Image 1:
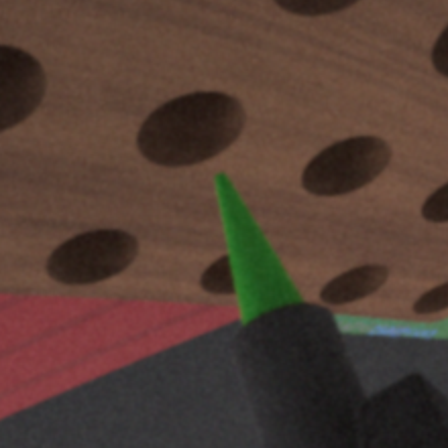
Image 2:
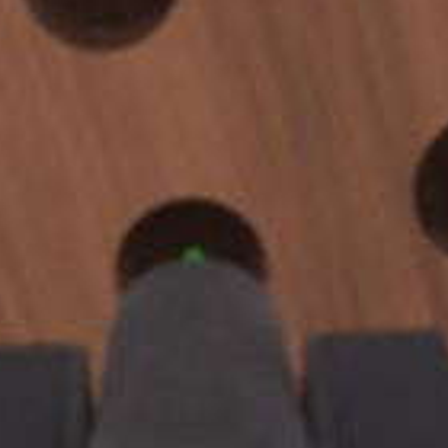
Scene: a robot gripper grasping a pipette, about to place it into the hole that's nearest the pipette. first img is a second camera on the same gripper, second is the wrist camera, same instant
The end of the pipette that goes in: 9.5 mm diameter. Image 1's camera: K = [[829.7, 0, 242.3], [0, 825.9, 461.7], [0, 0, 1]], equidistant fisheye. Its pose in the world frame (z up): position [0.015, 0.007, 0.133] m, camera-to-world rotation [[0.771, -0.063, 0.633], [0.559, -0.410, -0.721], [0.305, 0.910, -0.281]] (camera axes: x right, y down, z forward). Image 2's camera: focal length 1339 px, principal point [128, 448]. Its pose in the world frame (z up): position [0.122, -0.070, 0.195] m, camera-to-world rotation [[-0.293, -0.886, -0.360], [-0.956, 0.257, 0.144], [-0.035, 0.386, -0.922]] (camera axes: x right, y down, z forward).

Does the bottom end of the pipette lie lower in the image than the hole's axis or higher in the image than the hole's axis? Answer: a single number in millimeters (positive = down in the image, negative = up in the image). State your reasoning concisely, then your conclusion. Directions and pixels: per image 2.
Leading end at [193, 259], hole at [190, 274]
Gap along the axis ≈ 7.5 mm
Pushed straight in, it lands at [192, 241]
Its miss has a component of 32.6 px up in the image
Scale that way ≈ 9.11 px/mm
Offset = 32.6 / 9.11 = 3.6 mm
Answer: -3.6
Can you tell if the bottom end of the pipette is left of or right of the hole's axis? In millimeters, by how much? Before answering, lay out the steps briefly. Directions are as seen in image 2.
Leading end at [193, 259], hole at [190, 274]
Gap along the axis ≈ 7.5 mm
Pushed straight in, it lands at [192, 241]
Its miss has a component of 1.3 px right
Scale that way ≈ 9.34 px/mm
Offset = 1.3 / 9.34 = 0.1 mm
Answer: 0.1 mm right
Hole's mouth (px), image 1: [191, 130]
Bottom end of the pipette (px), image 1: [220, 176]
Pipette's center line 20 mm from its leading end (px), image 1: [264, 288]
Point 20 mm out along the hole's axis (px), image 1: [232, 236]
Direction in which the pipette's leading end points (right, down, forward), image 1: [-0.31, -0.91, 0.28]
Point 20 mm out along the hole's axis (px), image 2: [192, 331]
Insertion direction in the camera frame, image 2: [0.04, -0.39, 0.92]
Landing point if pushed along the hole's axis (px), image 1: [205, 139]
